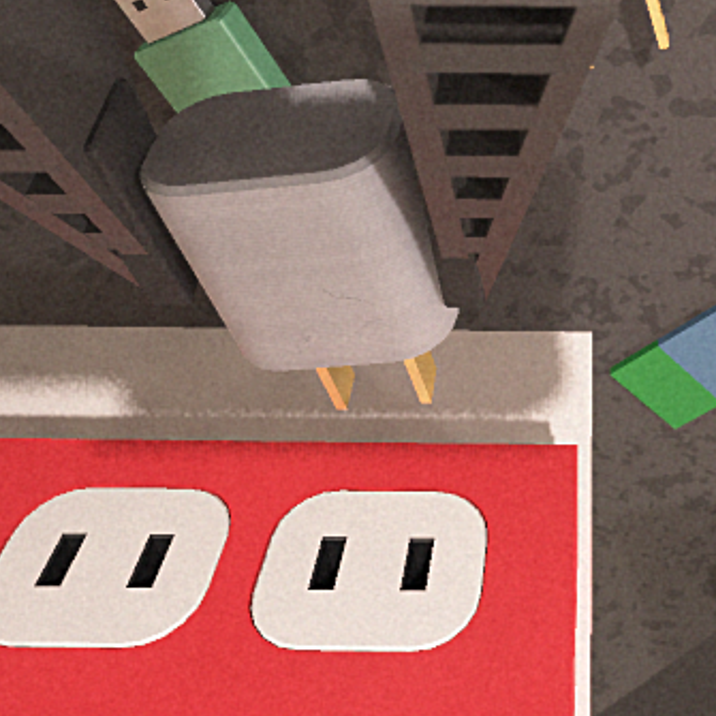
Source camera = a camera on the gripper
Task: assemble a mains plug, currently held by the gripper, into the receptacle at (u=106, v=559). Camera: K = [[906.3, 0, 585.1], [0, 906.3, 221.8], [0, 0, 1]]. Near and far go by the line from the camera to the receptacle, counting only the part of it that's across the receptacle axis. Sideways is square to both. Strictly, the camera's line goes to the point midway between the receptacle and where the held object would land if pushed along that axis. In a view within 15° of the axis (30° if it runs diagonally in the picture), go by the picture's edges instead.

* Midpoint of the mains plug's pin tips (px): (388, 390)
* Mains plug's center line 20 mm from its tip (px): (347, 299)
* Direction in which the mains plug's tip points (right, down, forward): [0.13, 0.73, 0.67]
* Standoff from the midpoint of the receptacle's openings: 14.4 mm
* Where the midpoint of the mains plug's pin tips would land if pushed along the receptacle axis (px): (399, 453)
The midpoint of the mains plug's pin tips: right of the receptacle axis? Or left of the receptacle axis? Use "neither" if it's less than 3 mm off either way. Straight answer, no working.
Right
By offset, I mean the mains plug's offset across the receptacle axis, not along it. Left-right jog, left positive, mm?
42.8 mm
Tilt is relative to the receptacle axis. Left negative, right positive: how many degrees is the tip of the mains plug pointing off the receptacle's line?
10°
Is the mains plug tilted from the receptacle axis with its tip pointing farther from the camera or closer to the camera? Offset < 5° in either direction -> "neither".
neither
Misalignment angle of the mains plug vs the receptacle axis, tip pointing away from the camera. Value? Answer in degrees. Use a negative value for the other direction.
1
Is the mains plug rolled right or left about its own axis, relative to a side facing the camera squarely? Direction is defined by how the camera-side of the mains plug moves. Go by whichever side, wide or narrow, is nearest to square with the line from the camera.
Left
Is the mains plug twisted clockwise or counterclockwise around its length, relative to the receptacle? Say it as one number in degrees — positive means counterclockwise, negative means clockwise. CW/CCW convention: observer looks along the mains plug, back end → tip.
0
